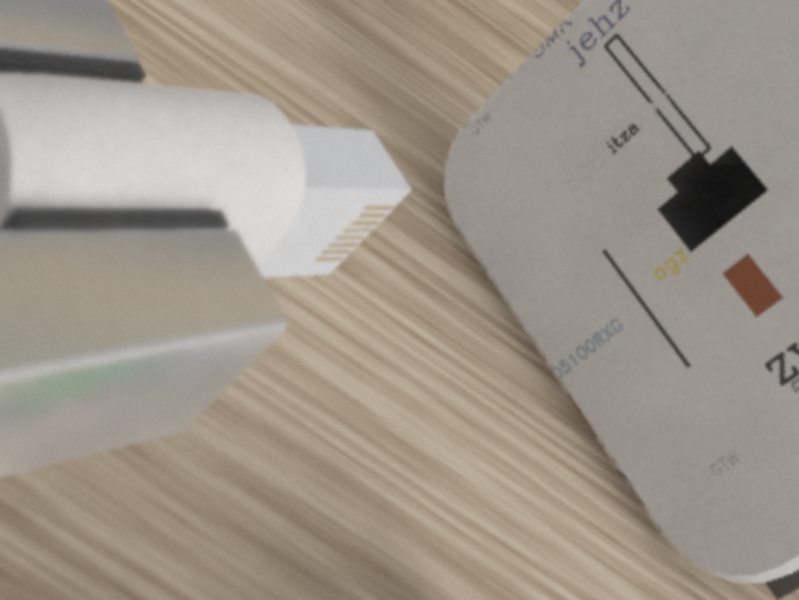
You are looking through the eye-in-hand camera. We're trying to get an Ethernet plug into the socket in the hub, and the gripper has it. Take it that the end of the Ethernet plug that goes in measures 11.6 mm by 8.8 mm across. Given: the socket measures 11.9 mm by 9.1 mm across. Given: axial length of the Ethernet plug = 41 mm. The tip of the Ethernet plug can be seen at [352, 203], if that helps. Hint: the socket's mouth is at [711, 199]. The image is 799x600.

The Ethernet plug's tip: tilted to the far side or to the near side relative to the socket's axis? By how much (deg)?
0°
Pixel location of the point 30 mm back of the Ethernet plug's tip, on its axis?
[76, 200]
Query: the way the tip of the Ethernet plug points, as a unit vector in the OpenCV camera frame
[0.76, 0.00, 0.65]
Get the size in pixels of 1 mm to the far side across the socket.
8.3
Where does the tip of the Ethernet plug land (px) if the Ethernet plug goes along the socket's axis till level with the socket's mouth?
[707, 208]
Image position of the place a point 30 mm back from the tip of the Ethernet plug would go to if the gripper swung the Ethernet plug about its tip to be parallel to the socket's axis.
[76, 200]
